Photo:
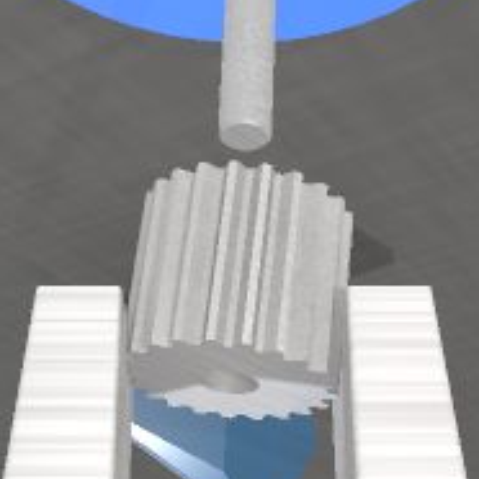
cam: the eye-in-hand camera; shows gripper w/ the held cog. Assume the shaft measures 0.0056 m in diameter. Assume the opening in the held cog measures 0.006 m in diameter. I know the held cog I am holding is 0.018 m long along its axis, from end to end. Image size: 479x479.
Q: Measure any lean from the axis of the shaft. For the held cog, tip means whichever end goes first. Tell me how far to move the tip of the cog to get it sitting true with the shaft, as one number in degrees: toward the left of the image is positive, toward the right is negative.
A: 4°
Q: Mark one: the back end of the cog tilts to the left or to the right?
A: left
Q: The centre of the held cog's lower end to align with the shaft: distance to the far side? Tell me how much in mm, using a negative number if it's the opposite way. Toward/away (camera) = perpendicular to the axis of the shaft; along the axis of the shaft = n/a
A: 0.3
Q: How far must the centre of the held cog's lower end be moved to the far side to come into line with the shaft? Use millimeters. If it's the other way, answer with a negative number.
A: 0.3
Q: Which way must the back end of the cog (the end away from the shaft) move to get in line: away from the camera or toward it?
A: Toward it
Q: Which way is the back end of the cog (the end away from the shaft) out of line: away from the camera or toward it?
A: Away from the camera
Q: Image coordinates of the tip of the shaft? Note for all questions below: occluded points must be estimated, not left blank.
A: [244, 137]
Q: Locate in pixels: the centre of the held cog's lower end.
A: [248, 215]
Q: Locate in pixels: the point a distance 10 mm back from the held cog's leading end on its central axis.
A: [237, 304]
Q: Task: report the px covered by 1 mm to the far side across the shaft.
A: 5.5
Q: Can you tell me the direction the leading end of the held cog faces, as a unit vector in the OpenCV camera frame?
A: [0.12, -0.91, 0.40]
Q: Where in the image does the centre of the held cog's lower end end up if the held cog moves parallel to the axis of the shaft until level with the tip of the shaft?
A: [251, 136]
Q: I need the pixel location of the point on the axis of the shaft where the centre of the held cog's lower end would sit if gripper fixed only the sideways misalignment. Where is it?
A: [241, 216]
